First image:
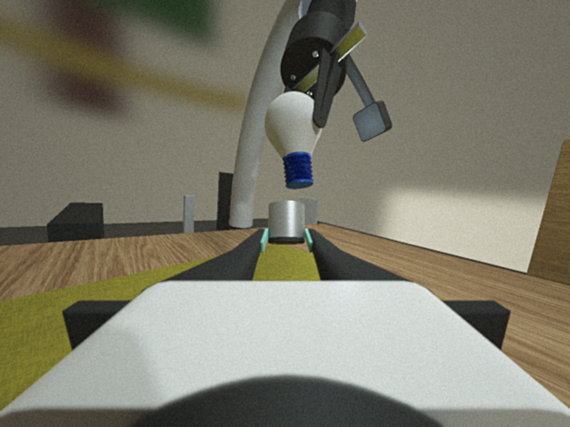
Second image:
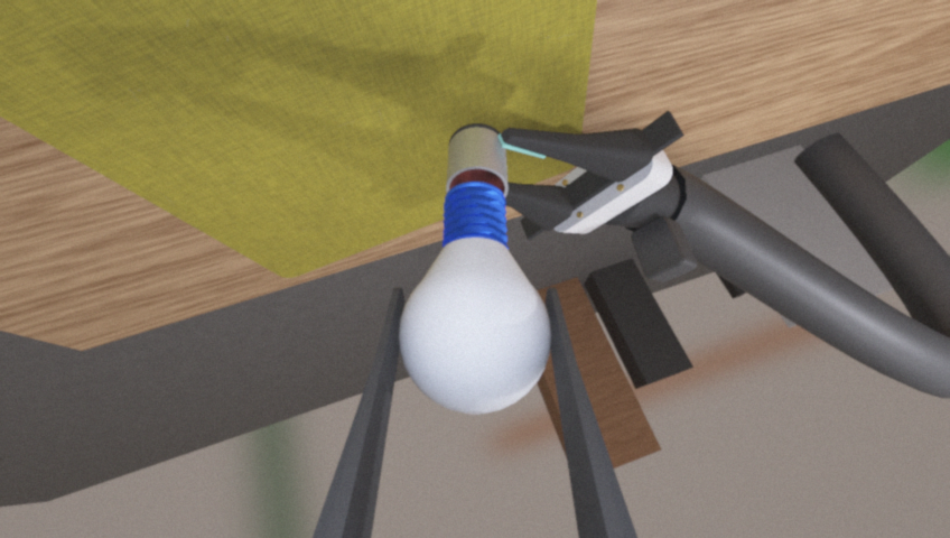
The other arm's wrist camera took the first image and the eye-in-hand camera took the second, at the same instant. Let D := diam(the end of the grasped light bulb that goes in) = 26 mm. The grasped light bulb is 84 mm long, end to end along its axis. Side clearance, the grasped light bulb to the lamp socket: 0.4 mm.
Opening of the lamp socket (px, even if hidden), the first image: (286, 205)
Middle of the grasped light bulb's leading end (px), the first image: (299, 185)
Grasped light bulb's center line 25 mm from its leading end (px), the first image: (296, 158)
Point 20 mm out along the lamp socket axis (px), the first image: (286, 182)
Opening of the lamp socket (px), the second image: (477, 189)
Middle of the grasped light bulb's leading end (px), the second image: (474, 199)
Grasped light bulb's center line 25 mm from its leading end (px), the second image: (474, 252)
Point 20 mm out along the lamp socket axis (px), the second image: (477, 222)
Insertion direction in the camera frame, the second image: [0.00, -0.84, 0.55]
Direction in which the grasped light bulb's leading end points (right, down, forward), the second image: [0.00, -0.90, 0.44]
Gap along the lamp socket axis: 2.08 cm
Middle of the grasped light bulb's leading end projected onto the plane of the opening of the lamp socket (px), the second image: (474, 164)
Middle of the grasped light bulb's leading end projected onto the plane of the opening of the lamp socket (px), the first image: (299, 208)
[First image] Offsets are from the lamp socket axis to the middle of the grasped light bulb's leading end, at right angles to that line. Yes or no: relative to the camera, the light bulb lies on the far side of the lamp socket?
Yes
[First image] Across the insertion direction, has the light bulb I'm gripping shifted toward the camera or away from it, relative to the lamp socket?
It has shifted away from the camera.
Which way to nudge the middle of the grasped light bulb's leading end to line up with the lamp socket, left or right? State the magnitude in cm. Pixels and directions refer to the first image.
1.14 cm left
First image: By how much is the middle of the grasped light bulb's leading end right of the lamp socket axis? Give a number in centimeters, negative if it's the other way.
1.14
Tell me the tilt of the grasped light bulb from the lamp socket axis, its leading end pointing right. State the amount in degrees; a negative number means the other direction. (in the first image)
5.3
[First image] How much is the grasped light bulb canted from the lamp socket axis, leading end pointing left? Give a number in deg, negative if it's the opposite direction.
-5.3
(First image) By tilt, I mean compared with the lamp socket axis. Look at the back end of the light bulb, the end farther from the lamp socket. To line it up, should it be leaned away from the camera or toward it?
Away
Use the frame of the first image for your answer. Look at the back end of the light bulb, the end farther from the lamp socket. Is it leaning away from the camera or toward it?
Toward it
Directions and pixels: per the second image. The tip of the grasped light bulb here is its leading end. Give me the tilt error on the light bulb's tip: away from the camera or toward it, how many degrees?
Toward the camera, 7.0°
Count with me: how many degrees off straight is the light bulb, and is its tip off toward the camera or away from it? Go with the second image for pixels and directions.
7.0 degrees, toward the camera.
